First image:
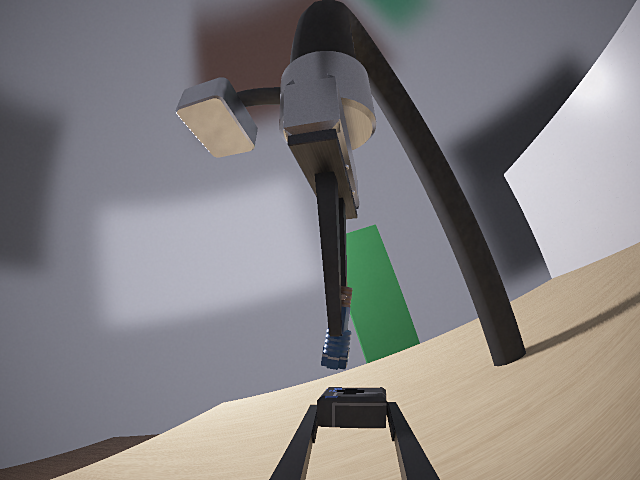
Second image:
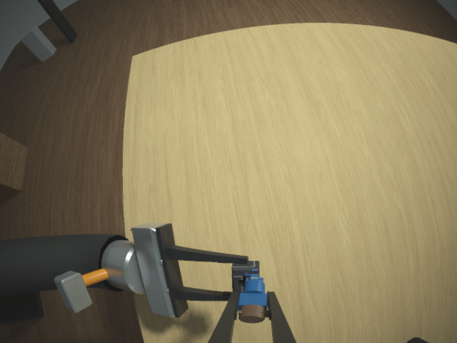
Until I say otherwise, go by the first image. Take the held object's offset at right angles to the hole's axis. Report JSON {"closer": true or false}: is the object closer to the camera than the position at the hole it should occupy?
{"closer": false}
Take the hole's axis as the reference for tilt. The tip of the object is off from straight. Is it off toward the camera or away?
away
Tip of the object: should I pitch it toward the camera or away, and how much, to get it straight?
Toward, 3.8°
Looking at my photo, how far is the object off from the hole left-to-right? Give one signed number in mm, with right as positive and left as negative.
-8.7 mm
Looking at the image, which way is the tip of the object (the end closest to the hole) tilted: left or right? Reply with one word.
left
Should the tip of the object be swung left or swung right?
It should be swung right.
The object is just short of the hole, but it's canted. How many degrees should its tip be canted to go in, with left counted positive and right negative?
-8.3°
